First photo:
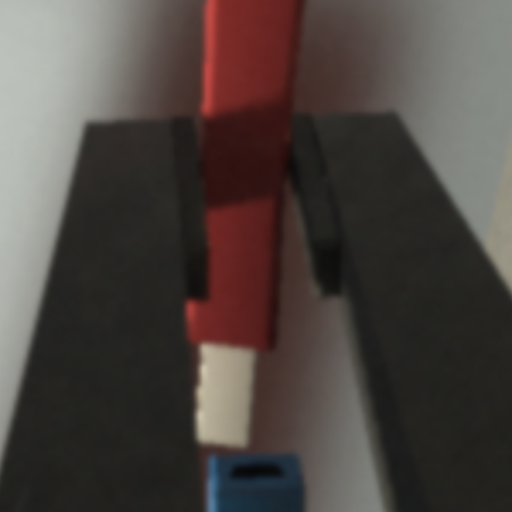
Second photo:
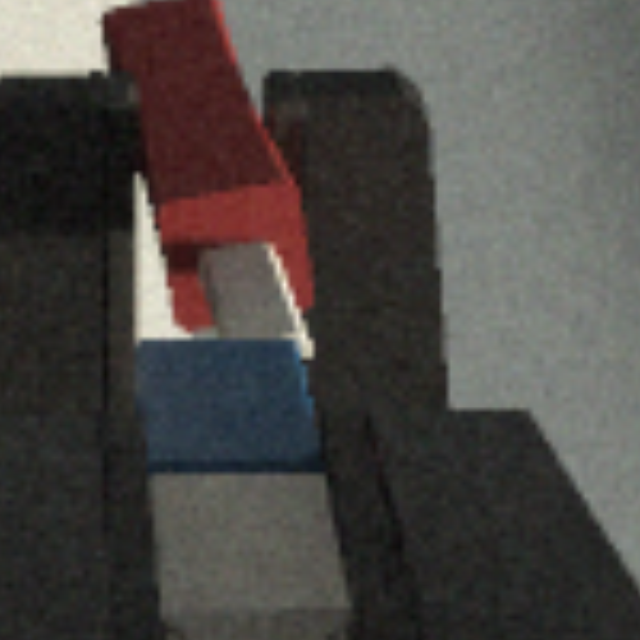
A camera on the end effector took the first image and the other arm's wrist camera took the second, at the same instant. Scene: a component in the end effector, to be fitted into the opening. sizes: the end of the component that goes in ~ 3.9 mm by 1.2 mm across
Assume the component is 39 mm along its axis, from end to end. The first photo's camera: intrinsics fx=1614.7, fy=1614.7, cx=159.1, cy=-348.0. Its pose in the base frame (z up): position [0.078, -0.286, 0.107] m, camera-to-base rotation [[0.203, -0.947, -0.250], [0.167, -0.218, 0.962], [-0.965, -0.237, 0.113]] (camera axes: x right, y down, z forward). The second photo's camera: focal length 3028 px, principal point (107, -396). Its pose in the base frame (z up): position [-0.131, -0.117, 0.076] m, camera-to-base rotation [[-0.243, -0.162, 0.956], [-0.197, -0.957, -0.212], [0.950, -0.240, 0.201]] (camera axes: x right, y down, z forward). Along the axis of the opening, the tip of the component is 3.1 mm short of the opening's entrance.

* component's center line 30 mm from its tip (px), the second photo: (185, 110)
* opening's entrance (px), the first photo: (256, 470)
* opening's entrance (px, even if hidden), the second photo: (215, 382)
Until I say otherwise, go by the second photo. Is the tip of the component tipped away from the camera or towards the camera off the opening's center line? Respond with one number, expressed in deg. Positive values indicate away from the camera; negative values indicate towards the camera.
1
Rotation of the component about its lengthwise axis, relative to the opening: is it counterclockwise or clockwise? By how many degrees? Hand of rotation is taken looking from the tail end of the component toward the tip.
clockwise, 8°
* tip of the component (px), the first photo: (222, 438)
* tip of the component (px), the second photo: (269, 352)
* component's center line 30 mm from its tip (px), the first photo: (250, 81)
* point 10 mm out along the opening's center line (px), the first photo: (256, 357)
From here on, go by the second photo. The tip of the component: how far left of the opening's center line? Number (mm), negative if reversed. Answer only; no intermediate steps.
-3
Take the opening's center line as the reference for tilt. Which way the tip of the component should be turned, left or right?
It should be turned to the left.
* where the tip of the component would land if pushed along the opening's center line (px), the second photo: (275, 383)
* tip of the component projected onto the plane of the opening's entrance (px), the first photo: (223, 472)
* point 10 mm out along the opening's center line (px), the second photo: (202, 286)
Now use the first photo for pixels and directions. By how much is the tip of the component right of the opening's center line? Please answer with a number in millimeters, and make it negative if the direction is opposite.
-3
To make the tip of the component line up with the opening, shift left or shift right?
right
